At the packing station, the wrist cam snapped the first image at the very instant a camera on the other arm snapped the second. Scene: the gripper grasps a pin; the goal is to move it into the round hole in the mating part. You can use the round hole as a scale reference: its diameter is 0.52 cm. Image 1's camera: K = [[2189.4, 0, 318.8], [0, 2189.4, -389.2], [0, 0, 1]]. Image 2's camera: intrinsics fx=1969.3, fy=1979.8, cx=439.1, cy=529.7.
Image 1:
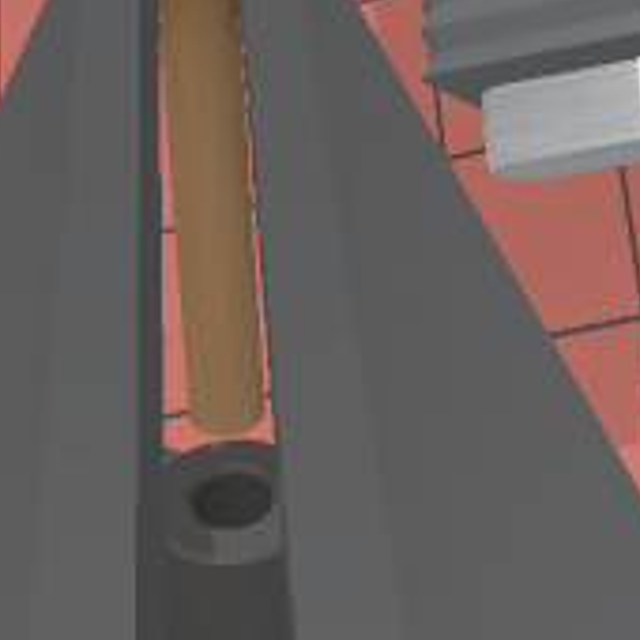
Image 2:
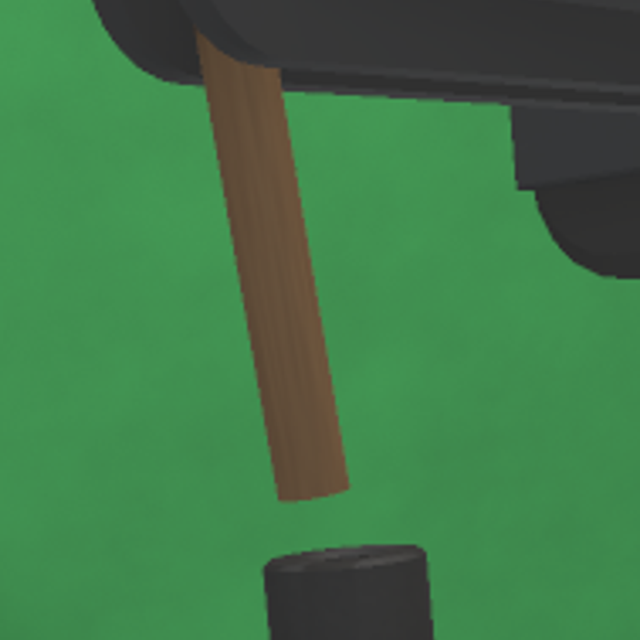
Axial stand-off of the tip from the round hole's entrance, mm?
4 mm

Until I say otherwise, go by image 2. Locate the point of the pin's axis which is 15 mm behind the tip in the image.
[275, 273]

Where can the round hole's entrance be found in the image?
[344, 554]

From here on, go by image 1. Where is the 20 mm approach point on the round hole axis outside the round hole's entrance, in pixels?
[212, 231]

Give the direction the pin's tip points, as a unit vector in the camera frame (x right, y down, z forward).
[0.05, 0.97, 0.22]

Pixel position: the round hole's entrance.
[232, 494]

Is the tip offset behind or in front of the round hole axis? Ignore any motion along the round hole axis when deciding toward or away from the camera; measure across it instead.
Behind

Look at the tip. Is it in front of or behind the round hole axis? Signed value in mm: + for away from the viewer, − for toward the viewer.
2

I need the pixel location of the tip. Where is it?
[227, 413]

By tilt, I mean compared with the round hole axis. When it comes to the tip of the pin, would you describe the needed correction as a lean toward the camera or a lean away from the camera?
Away

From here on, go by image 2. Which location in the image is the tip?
[314, 493]

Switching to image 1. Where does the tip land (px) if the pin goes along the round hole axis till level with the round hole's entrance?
[231, 470]

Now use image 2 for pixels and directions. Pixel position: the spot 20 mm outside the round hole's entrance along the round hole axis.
[316, 262]

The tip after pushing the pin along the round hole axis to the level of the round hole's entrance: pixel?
[320, 559]

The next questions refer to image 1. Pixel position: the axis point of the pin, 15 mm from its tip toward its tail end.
[212, 202]

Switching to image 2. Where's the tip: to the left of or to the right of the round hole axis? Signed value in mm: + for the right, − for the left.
-2

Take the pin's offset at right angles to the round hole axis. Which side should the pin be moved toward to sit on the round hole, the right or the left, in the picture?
right
